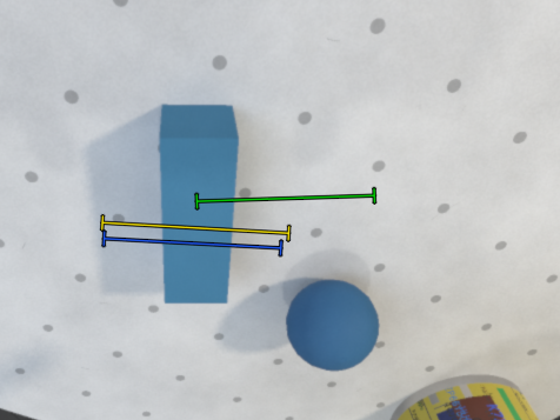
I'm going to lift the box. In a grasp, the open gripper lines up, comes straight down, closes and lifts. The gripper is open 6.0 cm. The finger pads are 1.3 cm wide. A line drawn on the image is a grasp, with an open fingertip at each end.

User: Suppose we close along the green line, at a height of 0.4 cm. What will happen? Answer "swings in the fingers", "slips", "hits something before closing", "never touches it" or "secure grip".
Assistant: hits something before closing
